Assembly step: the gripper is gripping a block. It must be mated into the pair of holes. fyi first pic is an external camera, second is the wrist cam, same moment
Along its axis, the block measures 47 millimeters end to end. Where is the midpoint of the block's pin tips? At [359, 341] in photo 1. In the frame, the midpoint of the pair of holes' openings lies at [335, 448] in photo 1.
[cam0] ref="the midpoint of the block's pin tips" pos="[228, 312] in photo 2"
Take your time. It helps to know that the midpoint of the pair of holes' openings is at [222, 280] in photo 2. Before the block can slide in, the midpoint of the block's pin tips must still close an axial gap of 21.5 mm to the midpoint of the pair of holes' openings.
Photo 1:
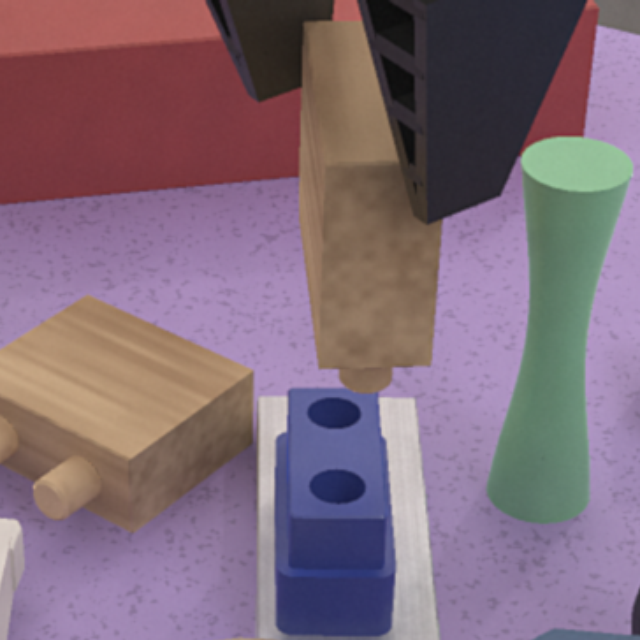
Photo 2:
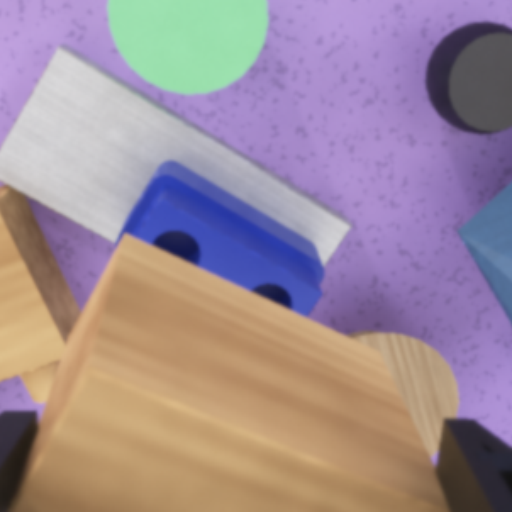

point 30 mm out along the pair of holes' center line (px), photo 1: [342, 300]
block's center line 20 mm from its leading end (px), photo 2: [234, 376]
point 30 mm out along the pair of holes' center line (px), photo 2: [222, 354]
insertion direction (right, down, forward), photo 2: [-0.13, -0.28, 0.95]
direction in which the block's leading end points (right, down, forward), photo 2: [-0.16, -0.31, 0.94]
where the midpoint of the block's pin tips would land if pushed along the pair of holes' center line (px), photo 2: [227, 265]
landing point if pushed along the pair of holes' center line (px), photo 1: [354, 446]
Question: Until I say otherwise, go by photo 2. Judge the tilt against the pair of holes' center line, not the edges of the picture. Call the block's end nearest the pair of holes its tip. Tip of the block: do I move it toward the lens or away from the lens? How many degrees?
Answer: Away from the lens, 2°
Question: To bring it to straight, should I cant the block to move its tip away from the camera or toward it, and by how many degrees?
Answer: Tip away from the camera, 2°
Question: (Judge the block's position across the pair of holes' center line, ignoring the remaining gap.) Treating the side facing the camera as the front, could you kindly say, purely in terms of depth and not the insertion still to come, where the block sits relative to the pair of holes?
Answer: In front of it
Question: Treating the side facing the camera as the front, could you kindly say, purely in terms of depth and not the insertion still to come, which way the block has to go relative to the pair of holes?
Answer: Toward the back
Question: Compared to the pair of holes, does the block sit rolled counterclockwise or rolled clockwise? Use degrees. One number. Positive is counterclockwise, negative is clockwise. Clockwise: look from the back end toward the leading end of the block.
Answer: 3
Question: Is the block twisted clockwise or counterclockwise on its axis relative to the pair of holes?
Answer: counterclockwise
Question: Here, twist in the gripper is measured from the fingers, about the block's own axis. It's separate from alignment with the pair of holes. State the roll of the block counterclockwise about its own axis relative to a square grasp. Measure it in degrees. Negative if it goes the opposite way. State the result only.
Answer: -27
